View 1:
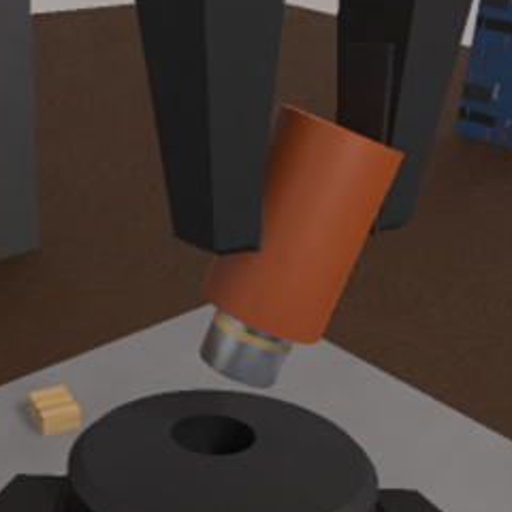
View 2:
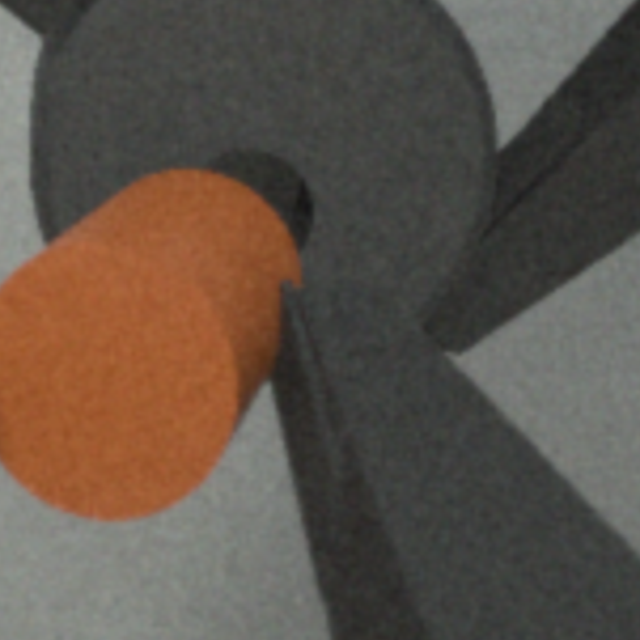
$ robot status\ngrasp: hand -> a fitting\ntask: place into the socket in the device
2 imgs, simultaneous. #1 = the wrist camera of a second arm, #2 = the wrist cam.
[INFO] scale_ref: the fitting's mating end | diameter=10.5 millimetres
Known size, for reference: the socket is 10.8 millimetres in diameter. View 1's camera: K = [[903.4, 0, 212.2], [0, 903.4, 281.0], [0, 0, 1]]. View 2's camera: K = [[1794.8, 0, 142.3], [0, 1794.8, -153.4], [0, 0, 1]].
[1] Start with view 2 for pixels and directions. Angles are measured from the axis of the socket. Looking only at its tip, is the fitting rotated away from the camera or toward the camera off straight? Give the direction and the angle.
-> Away from the camera, 13°

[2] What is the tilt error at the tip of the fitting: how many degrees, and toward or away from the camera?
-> 13° away from the camera

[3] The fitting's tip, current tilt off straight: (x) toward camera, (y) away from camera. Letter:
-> y

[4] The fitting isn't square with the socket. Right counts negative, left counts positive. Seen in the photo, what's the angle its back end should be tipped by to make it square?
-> -14°

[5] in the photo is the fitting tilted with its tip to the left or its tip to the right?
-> right

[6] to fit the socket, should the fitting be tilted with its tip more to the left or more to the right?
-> left

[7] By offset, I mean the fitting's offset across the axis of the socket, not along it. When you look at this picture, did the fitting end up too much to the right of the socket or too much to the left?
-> left
